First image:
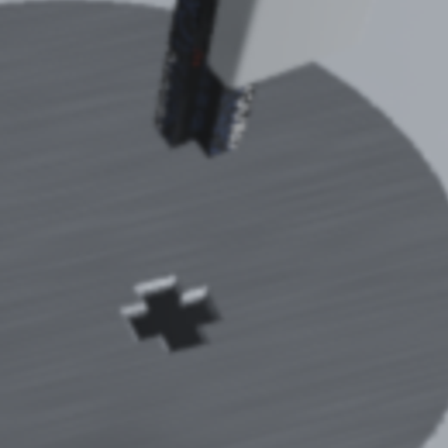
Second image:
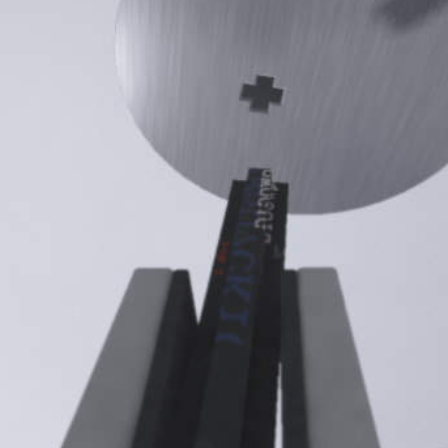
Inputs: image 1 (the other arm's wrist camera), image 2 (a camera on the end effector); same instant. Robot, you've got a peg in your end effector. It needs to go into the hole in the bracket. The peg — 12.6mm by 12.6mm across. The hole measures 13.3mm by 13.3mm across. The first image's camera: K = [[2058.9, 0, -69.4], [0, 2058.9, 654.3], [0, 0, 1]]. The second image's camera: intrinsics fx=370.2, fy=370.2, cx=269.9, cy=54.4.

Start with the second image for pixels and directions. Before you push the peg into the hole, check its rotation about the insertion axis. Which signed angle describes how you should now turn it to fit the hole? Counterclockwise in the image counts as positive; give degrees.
-10°
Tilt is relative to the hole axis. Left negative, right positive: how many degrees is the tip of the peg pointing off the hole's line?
5°
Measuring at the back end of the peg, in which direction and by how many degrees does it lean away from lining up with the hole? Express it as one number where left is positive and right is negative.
+5°
